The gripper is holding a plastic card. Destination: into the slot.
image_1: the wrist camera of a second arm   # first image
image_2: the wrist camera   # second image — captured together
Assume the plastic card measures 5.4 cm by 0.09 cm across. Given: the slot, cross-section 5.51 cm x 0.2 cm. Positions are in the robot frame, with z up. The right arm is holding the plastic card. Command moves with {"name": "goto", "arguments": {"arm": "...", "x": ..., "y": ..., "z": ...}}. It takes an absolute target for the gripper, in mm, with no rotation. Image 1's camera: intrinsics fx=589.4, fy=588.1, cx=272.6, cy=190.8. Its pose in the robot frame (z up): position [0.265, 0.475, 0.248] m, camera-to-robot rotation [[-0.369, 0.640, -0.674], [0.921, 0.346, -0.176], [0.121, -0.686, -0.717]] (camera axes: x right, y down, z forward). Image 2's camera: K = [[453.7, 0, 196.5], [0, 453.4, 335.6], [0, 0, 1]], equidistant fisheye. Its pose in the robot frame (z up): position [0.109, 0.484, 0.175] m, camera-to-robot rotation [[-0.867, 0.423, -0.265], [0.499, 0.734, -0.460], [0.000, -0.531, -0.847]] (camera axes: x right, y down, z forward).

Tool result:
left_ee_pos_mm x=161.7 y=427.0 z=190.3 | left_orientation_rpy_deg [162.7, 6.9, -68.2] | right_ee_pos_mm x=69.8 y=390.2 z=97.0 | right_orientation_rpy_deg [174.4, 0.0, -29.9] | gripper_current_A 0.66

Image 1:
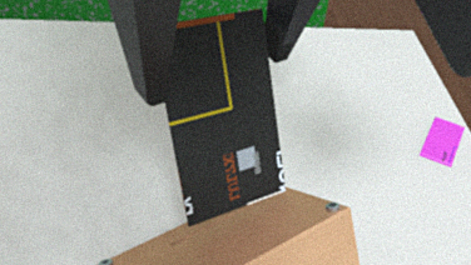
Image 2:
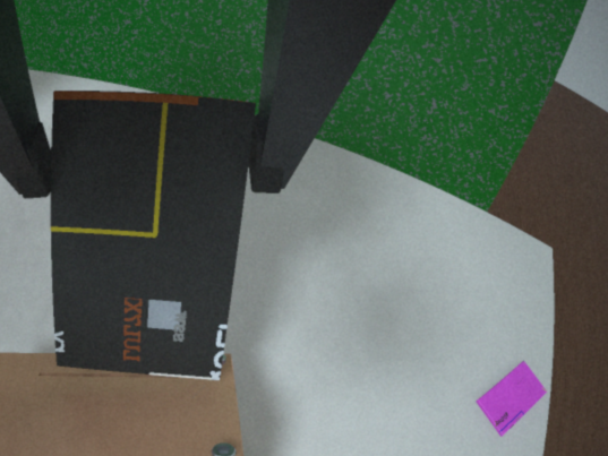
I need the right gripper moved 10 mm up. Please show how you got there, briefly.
Now at x=69.8 y=390.2 z=97.0
Move by x=0.0 y=0.0 z=10.0
x: 69.8 + 0.0 = 69.8
y: 390.2 + 0.0 = 390.2
z: 97.0 + 10.0 = 107.0
Answer: {"name": "goto", "arguments": {"arm": "right", "x": 69.8, "y": 390.2, "z": 107.0}}
